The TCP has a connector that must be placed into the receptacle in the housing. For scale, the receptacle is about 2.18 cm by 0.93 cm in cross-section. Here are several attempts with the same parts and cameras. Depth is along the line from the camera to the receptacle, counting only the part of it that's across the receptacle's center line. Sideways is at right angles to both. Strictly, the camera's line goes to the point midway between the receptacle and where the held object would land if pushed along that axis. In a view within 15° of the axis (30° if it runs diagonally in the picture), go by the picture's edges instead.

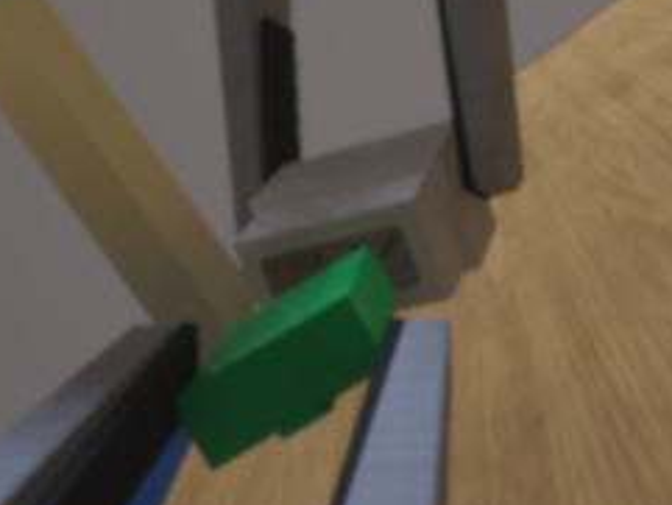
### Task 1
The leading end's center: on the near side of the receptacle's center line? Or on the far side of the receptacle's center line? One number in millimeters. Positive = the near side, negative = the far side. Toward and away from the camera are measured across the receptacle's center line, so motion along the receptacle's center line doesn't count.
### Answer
-0.1
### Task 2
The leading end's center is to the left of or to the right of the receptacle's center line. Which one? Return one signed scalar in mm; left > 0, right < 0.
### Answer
-0.1
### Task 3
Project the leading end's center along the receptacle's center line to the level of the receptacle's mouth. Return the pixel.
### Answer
(339, 273)
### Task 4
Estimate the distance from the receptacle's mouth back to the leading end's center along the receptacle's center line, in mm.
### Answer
9.5 mm

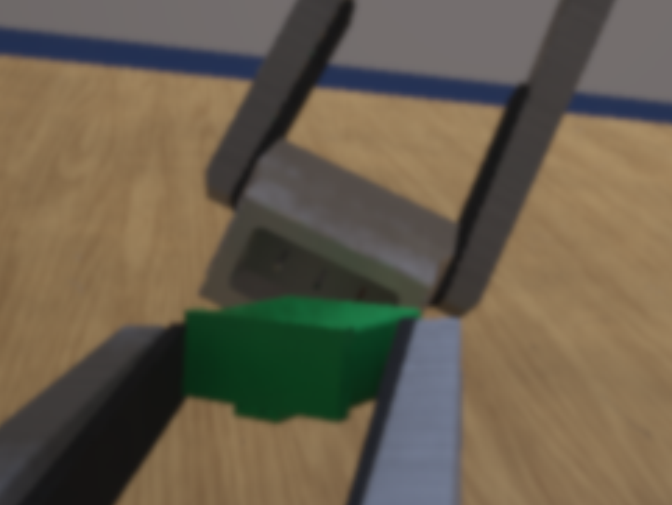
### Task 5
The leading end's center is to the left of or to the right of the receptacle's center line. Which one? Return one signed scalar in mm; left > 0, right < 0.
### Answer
-6.8
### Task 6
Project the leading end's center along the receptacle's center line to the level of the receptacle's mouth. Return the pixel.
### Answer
(360, 312)
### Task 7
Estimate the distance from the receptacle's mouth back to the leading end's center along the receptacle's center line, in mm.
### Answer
7.6 mm

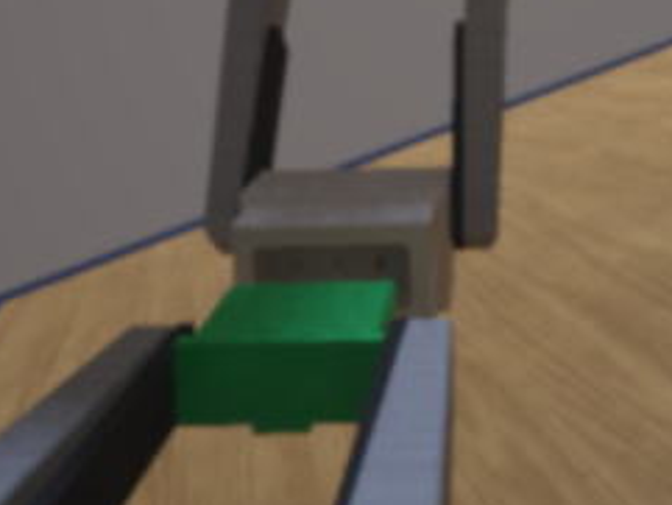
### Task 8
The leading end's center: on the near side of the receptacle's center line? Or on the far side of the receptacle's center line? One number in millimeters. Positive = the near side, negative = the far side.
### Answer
0.0
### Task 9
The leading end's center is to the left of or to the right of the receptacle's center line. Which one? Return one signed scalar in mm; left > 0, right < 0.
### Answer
0.0
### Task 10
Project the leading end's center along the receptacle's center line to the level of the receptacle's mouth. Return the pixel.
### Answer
(331, 278)
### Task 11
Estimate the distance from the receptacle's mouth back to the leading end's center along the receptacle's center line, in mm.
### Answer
11.8 mm

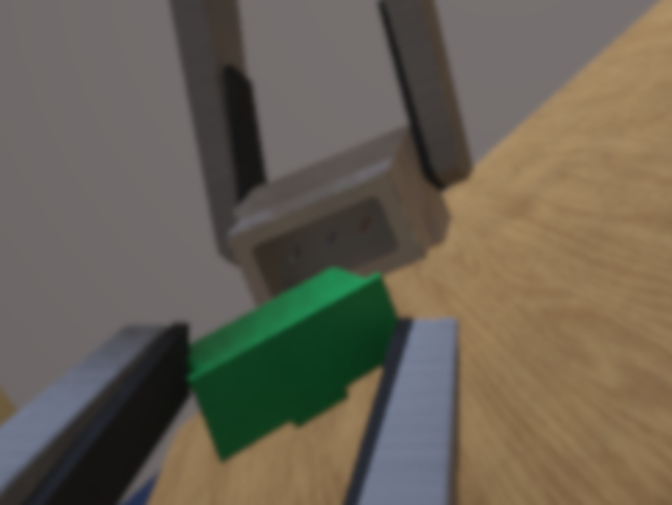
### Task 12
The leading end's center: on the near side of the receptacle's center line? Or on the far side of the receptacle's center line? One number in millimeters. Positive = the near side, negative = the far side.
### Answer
-0.3
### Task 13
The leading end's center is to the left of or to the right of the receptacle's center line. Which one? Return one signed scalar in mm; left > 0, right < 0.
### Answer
-0.2
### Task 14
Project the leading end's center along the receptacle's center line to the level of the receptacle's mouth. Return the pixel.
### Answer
(325, 250)
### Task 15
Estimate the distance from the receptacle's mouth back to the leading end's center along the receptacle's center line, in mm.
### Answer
29.1 mm

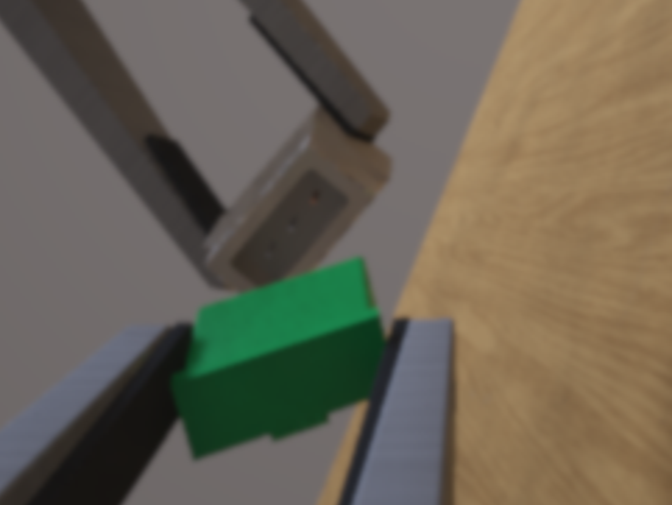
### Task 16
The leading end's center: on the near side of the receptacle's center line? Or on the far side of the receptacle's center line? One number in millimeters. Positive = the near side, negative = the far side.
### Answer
8.1
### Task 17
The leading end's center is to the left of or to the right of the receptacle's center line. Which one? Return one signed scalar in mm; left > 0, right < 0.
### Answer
-3.9
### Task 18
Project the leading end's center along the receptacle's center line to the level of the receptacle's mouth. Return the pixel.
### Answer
(326, 194)
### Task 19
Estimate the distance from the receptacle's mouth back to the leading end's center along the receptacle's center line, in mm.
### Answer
44.8 mm

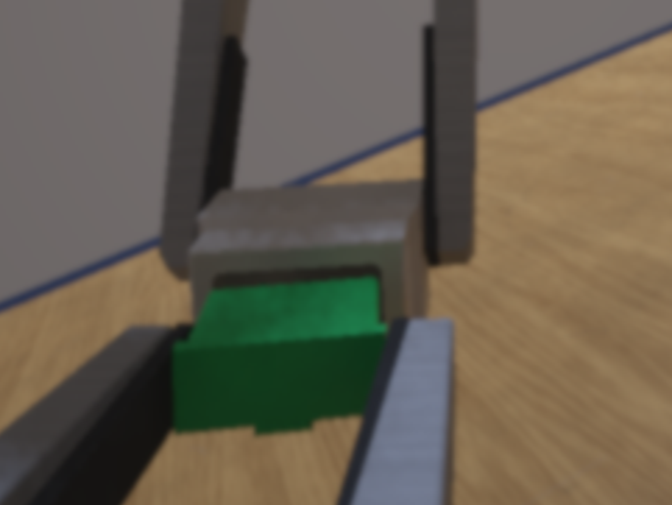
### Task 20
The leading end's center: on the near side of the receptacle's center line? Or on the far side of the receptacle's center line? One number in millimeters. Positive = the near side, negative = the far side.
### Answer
-0.2
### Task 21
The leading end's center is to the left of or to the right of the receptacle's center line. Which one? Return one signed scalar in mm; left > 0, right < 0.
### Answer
-0.3
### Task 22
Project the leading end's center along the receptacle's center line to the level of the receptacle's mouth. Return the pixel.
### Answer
(299, 306)
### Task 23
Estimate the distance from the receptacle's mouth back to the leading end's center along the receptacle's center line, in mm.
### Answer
3.1 mm

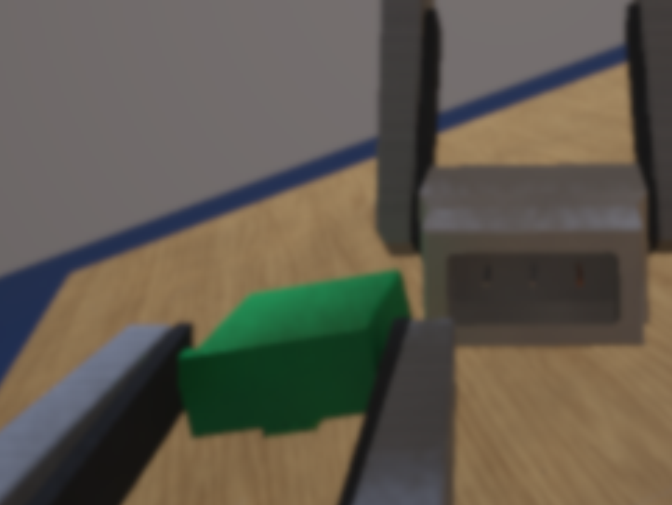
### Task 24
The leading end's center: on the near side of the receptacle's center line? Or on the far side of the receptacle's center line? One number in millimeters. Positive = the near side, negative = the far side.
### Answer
-9.7
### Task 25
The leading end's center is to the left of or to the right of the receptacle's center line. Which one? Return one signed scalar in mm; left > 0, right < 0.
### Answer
23.6
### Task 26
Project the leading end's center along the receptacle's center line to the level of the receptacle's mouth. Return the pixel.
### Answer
(333, 308)
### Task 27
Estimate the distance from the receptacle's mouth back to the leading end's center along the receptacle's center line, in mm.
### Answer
1.3 mm
